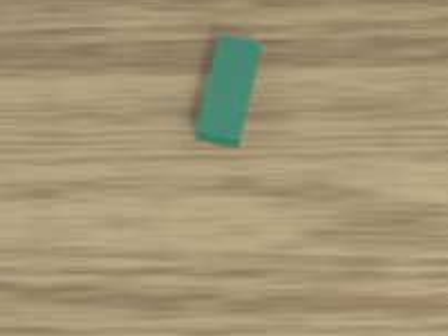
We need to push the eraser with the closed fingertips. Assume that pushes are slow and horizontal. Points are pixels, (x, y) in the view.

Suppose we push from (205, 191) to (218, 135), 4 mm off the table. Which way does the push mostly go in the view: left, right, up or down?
up

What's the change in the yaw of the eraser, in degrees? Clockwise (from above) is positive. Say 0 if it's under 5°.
0
